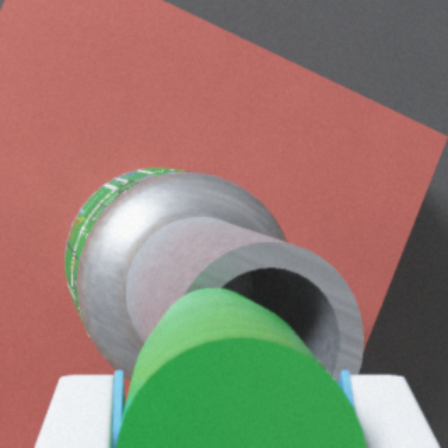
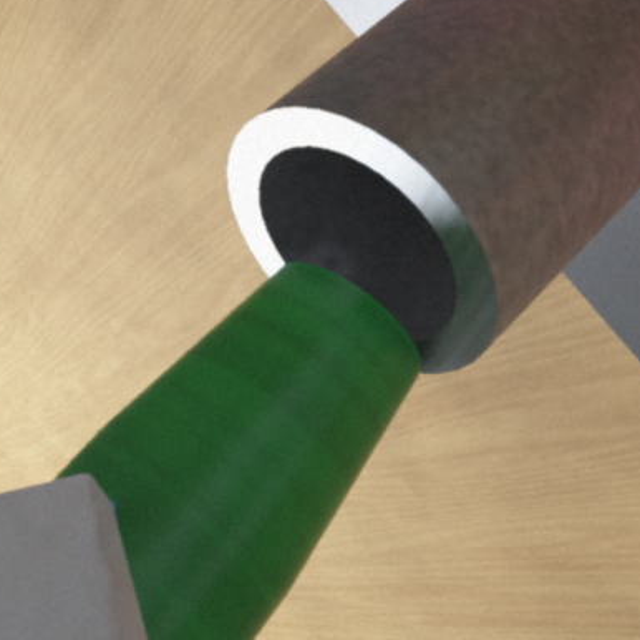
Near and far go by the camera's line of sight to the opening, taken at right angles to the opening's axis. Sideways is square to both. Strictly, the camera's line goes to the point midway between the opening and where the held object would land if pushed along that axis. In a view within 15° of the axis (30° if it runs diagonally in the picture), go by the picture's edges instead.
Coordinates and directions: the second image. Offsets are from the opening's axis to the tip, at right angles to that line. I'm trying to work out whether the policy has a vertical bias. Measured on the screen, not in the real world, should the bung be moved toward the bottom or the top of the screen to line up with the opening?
Top
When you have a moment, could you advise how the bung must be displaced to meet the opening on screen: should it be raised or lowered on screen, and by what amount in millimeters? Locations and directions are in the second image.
Raised, 5 mm
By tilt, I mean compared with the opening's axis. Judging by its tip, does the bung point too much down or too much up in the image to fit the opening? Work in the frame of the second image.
up
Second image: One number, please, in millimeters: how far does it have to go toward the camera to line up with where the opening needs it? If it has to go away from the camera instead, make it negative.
+7 mm
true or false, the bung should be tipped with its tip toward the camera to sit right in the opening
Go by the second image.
false
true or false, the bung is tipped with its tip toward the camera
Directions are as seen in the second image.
true
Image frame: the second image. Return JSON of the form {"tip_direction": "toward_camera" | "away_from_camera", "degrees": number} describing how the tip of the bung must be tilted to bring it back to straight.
{"tip_direction": "away_from_camera", "degrees": 8.0}
